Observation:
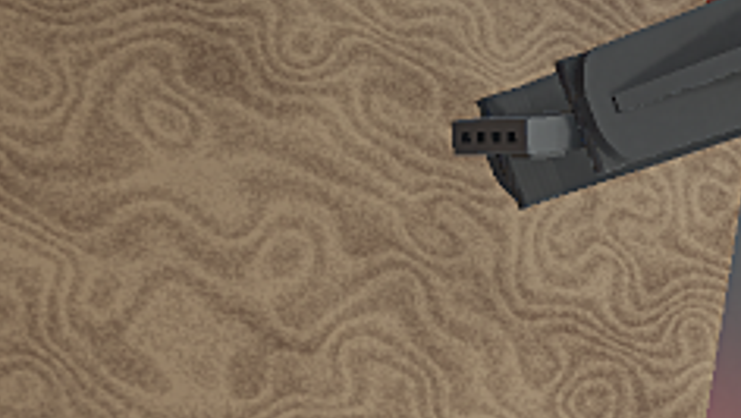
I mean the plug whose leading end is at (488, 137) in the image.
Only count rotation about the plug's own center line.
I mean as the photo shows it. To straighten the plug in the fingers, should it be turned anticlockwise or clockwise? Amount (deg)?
19.0 deg anticlockwise
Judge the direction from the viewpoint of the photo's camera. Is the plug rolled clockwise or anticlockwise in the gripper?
Clockwise
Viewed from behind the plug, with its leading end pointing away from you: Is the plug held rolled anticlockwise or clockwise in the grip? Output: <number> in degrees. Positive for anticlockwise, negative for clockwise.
19.0
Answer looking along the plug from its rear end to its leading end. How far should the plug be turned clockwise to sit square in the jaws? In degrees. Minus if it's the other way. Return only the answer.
19.0
